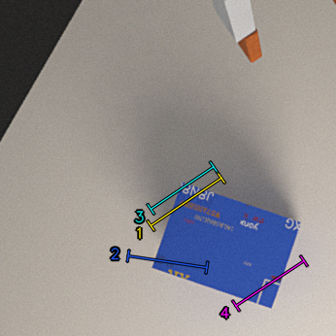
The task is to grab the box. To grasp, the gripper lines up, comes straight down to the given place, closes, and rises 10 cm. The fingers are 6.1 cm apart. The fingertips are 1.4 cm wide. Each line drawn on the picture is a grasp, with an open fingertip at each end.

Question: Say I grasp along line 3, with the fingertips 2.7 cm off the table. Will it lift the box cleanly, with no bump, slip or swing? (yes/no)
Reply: no
